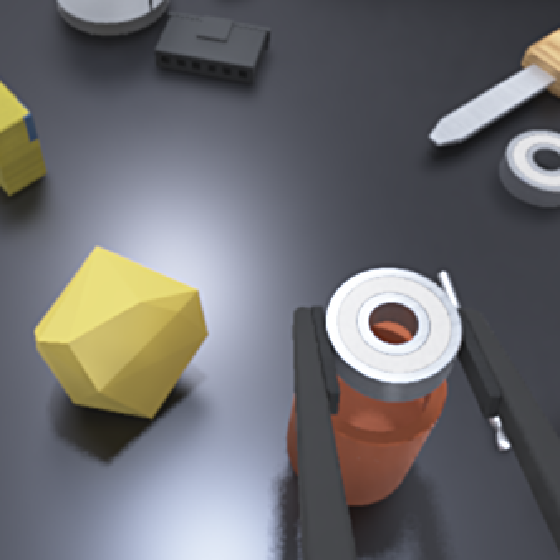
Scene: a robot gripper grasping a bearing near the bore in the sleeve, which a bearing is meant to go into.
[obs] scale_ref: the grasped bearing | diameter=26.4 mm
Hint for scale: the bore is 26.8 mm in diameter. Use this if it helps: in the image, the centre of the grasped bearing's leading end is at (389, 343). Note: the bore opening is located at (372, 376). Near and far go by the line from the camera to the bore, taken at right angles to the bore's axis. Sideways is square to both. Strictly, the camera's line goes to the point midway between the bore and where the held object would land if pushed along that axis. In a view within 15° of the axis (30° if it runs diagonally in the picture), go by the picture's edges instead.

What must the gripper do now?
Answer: Tilt the bearing's top 4° right and 2° to the far side, pivoting on its lower end. Shift the bearing 0.8 mm left and 2.1 mm to the far side. Then slide it straight in.
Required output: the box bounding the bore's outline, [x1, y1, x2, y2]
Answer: [314, 325, 431, 431]
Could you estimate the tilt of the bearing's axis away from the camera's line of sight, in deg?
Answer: 29
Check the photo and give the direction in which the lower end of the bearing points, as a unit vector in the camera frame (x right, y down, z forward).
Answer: [0.12, 0.57, 0.81]
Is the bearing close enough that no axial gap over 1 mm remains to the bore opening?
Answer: No
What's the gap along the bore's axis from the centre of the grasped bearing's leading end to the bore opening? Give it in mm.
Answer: 20.3 mm
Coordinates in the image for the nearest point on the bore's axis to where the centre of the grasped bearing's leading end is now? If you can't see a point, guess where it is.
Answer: (388, 333)
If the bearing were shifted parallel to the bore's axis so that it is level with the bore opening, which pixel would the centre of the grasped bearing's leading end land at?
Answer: (373, 385)
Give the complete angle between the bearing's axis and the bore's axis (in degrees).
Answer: 5
